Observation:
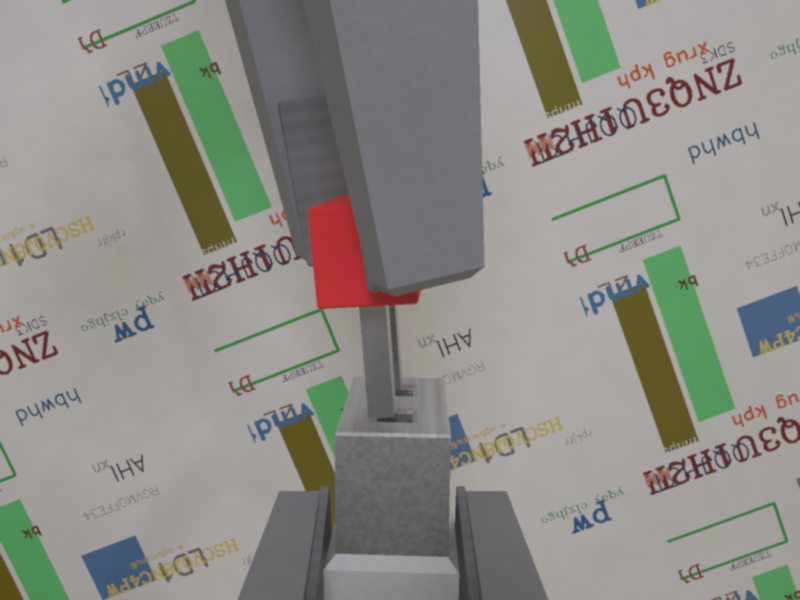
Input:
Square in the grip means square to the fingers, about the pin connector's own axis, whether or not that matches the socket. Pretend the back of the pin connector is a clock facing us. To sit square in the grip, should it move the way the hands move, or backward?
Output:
It should move backward, 27°.
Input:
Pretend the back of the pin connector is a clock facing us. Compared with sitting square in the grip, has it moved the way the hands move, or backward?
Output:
It has moved the way the hands move, 27°.
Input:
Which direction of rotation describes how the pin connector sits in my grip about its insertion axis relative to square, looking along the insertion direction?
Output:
Clockwise
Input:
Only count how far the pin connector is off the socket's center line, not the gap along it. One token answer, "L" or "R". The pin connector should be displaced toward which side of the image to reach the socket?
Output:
R
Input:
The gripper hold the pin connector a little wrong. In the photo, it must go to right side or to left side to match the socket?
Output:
Right side
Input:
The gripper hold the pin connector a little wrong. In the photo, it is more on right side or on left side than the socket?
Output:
Left side
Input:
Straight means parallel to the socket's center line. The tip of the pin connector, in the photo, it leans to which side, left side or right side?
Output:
right
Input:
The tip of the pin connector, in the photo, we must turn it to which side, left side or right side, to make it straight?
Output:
left
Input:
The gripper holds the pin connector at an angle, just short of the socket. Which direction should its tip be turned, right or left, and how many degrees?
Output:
Left, 5 degrees
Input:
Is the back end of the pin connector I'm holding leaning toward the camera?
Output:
Yes.
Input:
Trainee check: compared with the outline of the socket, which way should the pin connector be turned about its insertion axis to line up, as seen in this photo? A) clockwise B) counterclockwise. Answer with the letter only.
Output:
B
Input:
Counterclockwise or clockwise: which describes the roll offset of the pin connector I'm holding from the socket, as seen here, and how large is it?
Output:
Clockwise, 3°.
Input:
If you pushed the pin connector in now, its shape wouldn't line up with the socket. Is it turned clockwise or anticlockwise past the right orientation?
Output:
It's turned clockwise past it.
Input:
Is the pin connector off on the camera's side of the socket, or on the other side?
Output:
the camera's side
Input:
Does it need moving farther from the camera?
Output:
Yes.
